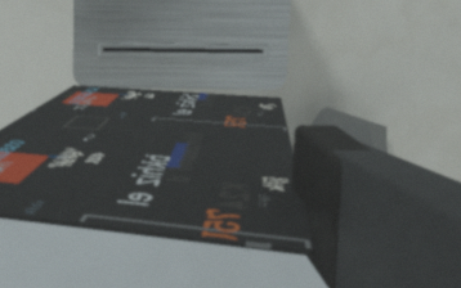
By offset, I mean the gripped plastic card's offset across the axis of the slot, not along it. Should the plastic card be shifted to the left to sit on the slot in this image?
No
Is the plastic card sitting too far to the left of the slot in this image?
Yes
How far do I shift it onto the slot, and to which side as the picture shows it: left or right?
8.6 mm to the right
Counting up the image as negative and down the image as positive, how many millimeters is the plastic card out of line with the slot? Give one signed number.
+4.3 mm
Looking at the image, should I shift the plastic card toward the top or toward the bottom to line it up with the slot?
Shift it toward the top of the image.
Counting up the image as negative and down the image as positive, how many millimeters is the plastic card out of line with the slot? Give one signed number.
+4.3 mm
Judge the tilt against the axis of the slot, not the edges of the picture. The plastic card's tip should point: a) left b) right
a
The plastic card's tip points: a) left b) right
b
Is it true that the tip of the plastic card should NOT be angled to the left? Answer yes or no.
no
